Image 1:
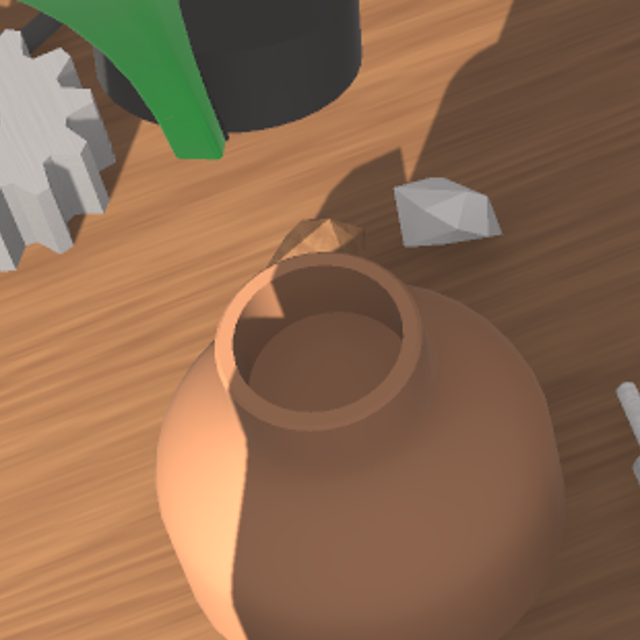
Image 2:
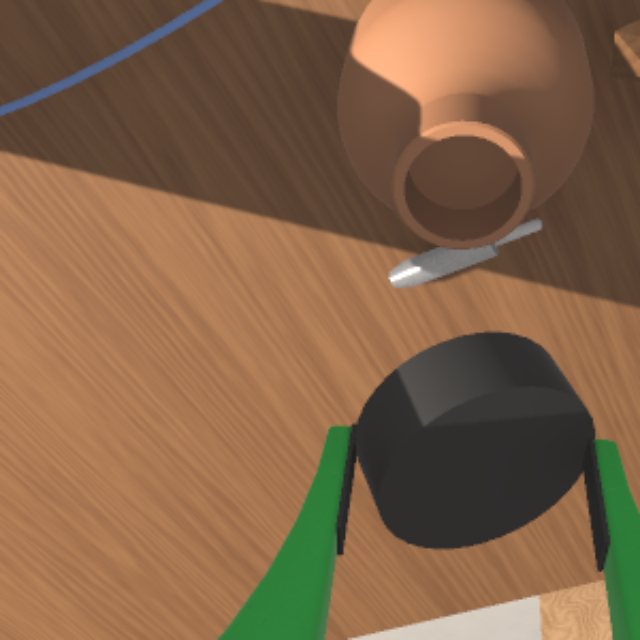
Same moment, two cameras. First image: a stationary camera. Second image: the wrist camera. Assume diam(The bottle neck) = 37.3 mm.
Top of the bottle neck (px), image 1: (317, 338)
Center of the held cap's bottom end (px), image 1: (229, 60)
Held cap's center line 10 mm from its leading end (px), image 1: (224, 6)
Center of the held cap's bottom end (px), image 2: (458, 417)
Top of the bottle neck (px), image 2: (462, 190)
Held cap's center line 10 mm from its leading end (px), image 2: (478, 454)
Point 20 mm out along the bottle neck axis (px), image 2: (462, 231)
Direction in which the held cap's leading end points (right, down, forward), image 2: [-0.30, -0.67, 0.68]
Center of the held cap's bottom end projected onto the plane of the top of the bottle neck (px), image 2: (462, 189)
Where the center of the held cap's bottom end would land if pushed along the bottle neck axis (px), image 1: (316, 338)
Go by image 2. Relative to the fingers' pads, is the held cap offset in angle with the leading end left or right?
Left
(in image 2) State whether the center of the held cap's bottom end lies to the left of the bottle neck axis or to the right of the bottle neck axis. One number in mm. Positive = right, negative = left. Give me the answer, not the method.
-0.1
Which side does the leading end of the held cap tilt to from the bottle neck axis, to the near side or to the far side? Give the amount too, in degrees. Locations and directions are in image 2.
3° to the near side
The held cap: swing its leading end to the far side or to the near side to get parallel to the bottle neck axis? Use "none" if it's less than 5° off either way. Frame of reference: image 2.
none
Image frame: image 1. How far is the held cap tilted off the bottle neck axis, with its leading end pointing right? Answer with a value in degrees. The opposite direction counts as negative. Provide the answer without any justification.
-10
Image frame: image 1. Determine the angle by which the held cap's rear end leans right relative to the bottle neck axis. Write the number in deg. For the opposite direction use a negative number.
10
